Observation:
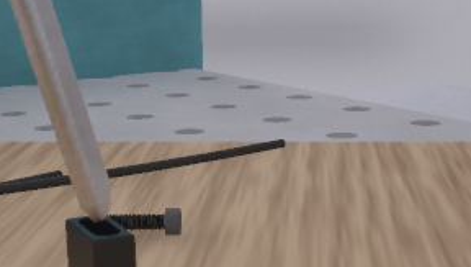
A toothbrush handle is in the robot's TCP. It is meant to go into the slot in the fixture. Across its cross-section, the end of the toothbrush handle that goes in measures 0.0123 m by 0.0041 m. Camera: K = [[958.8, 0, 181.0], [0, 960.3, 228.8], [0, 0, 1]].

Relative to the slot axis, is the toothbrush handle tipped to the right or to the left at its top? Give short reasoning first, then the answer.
Leading end at (101, 212)
30 mm back along its center line: (50, 58)
If it were straight, that would be at (92, 48)
The difference has a component of 42.7 px to the left
At about 5.77 px/mm, that's 42.7 / 5.77 = 7.4 mm
Its top leans asin(7.4 / 30) = 14° that way, so its leading end points to the right
Final answer: Left
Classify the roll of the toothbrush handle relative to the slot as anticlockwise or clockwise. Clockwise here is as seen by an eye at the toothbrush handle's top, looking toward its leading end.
Clockwise
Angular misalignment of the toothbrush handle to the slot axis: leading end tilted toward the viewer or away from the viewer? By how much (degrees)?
6 deg away
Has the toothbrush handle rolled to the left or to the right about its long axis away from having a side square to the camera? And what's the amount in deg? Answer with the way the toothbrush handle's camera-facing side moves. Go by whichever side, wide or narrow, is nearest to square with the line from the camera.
18 deg left
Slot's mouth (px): (98, 226)
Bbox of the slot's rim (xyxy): [77, 217, 120, 235]
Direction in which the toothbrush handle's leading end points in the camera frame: [0.26, 0.88, 0.40]
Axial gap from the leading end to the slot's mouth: 3.4 mm
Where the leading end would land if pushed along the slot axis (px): (102, 230)
